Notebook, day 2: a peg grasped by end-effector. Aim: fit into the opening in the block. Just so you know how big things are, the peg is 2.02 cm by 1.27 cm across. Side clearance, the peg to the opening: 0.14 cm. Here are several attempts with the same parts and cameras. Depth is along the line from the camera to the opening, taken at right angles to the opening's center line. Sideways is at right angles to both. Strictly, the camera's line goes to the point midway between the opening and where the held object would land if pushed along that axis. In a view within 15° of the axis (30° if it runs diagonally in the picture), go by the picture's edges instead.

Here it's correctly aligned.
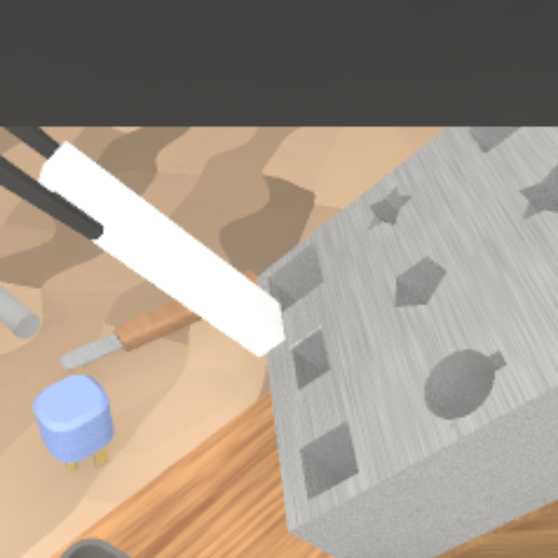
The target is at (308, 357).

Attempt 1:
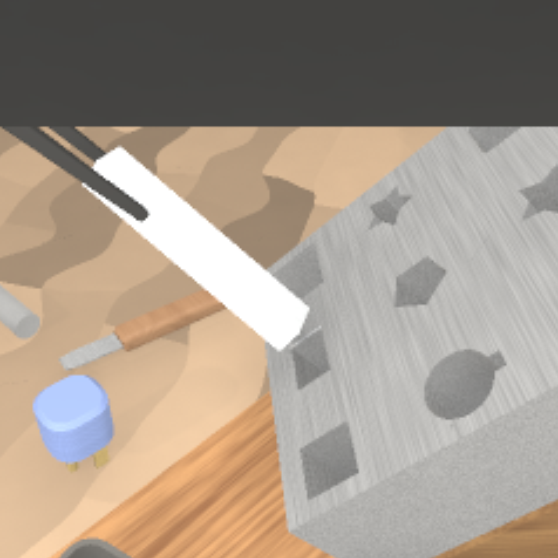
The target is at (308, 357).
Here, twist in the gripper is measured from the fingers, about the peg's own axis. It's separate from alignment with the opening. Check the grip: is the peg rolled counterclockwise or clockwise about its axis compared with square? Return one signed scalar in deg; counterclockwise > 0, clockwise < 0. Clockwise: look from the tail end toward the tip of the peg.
-16
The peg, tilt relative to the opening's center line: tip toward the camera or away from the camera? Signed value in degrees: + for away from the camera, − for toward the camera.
-24
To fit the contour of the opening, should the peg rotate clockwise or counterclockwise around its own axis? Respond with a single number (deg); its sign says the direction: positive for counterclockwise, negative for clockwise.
3
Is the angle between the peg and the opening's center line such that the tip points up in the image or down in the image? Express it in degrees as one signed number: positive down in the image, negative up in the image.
4
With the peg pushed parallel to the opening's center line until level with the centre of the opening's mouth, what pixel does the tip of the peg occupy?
(304, 336)
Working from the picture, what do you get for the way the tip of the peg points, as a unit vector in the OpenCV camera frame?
[0.76, 0.64, 0.05]
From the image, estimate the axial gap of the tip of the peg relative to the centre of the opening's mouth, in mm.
5.4 mm

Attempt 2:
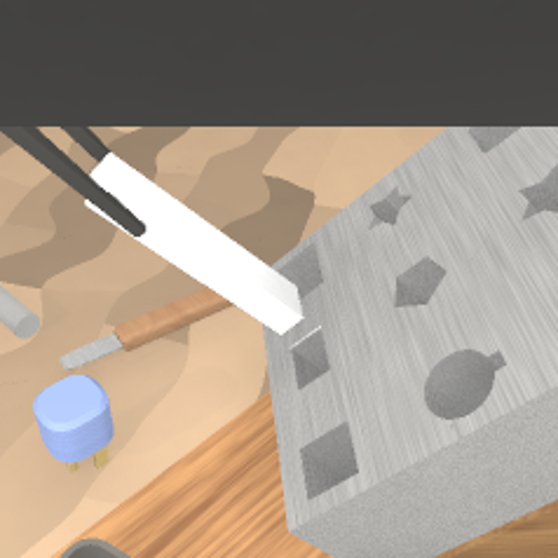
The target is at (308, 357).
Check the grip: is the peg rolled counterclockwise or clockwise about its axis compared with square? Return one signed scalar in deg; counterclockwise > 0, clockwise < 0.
0
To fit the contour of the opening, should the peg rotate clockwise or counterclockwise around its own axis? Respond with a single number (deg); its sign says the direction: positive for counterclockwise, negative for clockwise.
0
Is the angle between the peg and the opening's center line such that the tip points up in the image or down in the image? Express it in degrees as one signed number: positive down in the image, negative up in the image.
-2
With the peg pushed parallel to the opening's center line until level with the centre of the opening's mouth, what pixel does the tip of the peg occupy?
(290, 311)
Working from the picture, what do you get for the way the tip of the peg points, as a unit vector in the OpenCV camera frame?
[0.74, 0.49, 0.46]
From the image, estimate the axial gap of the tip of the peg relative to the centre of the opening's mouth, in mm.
0.5 mm

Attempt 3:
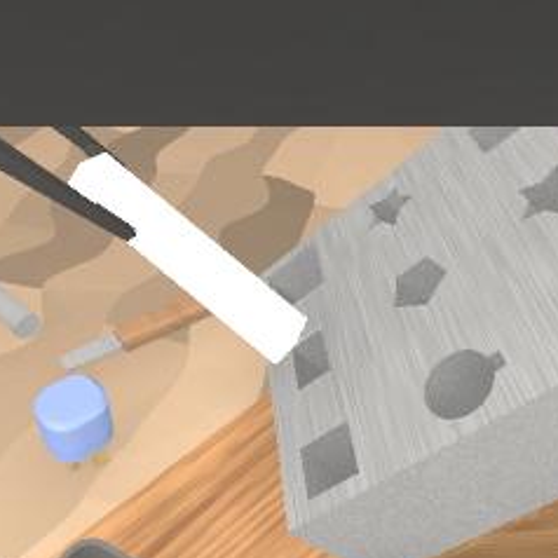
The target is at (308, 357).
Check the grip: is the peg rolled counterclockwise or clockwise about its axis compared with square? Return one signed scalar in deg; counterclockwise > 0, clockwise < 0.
6
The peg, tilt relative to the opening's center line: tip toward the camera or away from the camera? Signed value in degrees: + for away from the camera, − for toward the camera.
-28
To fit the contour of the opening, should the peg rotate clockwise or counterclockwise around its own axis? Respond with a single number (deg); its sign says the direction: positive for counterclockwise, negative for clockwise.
0
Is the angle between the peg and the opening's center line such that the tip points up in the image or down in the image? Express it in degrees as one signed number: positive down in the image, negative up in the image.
4
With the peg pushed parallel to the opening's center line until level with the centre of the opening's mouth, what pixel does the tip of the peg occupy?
(318, 360)
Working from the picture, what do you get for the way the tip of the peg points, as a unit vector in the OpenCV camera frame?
[0.77, 0.64, -0.02]
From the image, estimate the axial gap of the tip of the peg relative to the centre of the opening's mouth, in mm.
14.7 mm

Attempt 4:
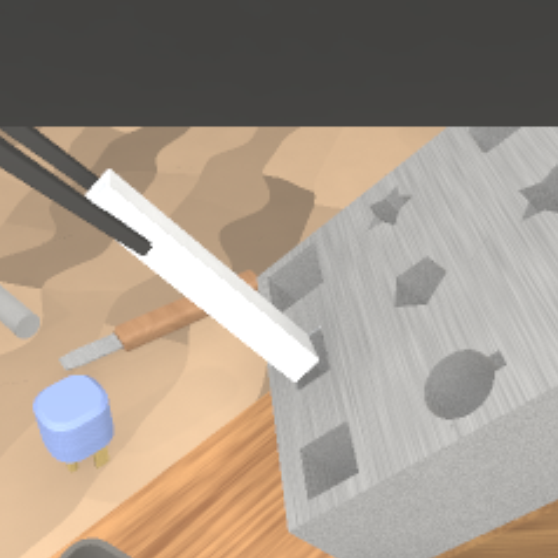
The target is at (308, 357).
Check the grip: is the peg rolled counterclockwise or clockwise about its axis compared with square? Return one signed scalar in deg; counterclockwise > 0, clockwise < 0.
0
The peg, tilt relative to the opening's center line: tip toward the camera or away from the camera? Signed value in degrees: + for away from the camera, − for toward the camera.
-6
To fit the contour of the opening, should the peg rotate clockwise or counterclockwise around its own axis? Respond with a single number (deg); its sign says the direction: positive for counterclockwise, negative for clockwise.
-14
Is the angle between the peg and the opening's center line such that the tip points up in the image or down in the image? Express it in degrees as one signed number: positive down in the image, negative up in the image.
3
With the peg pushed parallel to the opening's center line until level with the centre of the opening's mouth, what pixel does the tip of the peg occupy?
(310, 364)
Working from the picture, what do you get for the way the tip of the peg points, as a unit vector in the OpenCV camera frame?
[0.73, 0.58, 0.36]
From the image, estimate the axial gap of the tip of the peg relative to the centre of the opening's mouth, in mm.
4.8 mm

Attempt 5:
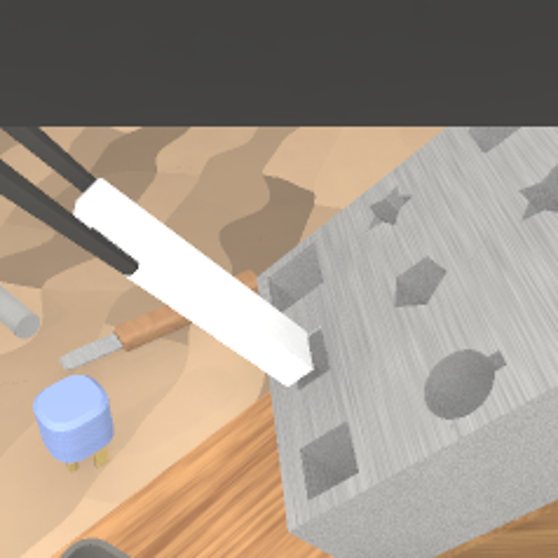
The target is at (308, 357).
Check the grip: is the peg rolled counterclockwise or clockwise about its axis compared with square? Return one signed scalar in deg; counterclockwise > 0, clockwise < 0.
0
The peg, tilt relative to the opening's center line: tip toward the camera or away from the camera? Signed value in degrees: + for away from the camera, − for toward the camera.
0
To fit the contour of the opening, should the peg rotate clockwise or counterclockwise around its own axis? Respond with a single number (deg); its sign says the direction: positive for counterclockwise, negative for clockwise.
0
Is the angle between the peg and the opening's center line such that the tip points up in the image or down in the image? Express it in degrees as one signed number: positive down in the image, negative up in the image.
0
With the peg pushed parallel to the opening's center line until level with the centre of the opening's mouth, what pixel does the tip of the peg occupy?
(311, 368)
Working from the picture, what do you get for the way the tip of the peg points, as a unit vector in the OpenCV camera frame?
[0.73, 0.52, 0.45]
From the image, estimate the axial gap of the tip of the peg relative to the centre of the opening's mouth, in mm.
7.6 mm

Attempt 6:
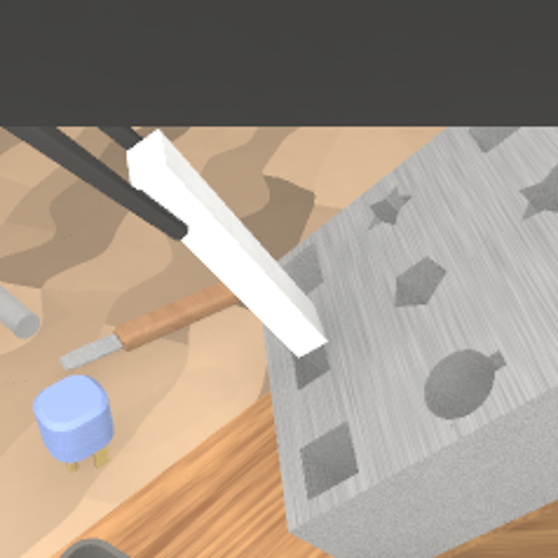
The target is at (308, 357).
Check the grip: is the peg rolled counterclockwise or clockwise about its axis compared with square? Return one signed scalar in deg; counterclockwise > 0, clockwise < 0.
5
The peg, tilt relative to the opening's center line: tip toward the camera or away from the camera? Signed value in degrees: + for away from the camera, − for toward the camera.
12
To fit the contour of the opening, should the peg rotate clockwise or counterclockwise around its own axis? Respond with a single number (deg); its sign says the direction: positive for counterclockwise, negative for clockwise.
-3
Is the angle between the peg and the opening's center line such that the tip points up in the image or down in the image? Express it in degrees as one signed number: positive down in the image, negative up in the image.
7
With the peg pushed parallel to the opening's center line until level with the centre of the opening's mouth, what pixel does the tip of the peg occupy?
(321, 342)
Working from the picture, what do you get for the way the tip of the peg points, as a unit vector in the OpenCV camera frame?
[0.57, 0.53, 0.63]
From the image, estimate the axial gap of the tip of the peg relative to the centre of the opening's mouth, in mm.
8.6 mm

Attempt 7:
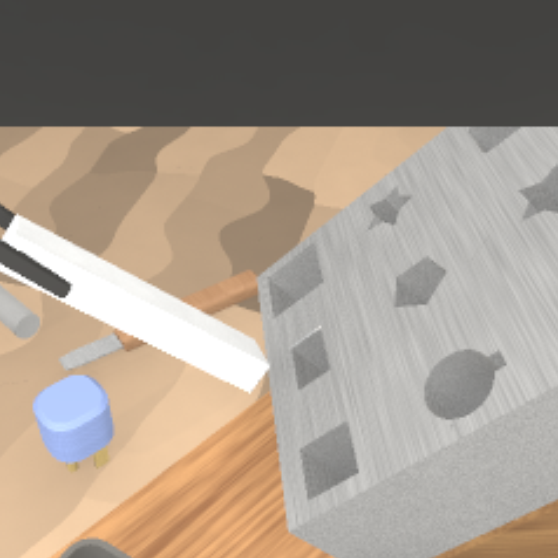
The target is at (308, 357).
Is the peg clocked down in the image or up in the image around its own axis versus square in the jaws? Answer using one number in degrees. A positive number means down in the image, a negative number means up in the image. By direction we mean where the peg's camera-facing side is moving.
-2
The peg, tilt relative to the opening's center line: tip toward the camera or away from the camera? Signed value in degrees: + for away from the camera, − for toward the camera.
-4
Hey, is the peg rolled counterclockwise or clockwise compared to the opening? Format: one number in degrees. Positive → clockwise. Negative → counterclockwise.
-18
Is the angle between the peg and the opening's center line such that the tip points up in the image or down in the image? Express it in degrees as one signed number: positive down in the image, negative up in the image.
-7
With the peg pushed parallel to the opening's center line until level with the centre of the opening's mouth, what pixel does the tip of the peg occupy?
(288, 390)
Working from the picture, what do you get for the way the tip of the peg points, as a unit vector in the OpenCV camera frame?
[0.81, 0.43, 0.40]
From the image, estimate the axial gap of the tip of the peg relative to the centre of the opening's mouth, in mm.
20.0 mm
